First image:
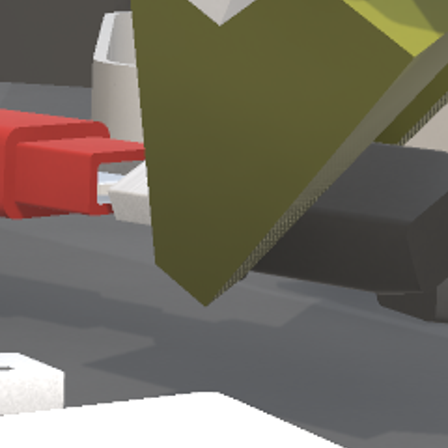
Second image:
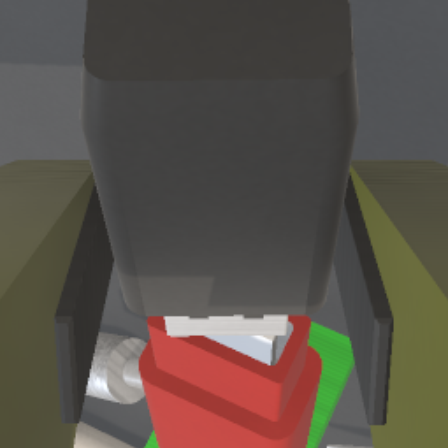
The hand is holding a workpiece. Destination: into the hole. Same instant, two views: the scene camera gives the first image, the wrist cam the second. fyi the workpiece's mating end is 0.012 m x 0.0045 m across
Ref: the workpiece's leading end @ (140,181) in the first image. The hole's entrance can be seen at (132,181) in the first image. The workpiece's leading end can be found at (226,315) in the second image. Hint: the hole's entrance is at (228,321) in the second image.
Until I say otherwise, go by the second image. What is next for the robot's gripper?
Turn the workpiece 25.5° clockwise, as seen from its tail end. Then push it straight in.

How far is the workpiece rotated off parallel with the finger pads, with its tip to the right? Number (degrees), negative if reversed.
0.9
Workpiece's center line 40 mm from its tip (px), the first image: (399,220)
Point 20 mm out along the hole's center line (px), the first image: (255,199)
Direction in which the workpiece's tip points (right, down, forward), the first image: [-0.63, -0.10, 0.77]
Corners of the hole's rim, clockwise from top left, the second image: (185,276), (295,324), (274,367), (162,317)
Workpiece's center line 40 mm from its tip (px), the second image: (219,90)
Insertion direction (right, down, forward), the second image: [0.03, 0.48, 0.88]
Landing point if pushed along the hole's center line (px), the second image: (226,320)
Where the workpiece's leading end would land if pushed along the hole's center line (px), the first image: (133,180)
